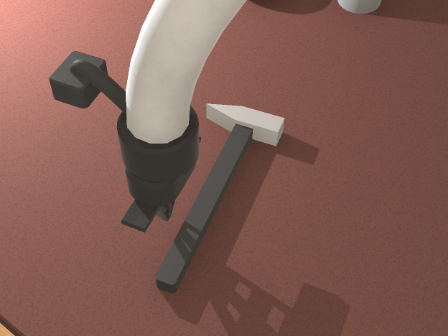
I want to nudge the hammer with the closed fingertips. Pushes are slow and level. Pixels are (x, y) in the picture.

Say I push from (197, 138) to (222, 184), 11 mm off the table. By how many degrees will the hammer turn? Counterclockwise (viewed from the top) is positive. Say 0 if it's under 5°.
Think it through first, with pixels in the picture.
In the picture, it goes mostly down.
The center of mass is at (244, 133).
The push's line passes left of the center of mass.
Pushing down, left of the center of mass, turns it counterclockwise.
Answer: 13
